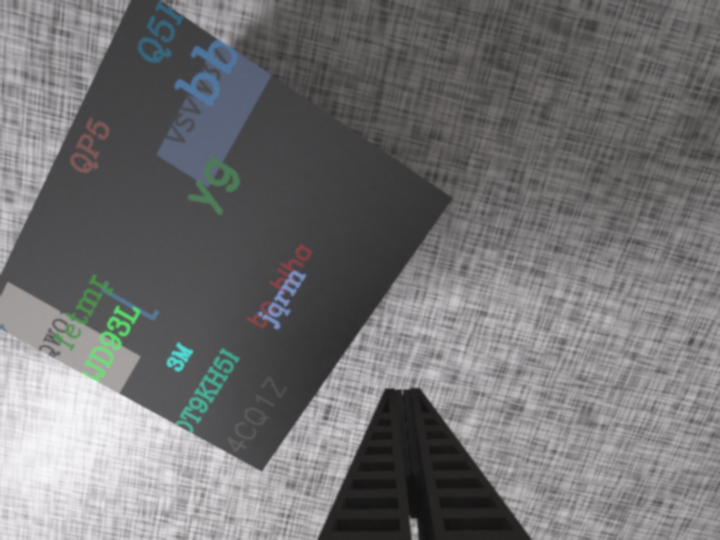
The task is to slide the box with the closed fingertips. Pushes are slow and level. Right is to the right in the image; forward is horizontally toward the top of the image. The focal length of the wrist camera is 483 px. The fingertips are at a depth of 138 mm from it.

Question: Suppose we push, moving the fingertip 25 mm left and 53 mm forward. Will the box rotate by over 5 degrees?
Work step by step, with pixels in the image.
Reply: The push goes from (401, 409) to (308, 224).
In the image, it goes mostly up.
The center of mass is at (243, 233). Projected to the push's height, it's at (227, 245).
The push's line passes right of the center of mass.
Pushing up, right of the center of mass, turns it counterclockwise.
Answer: Yes.
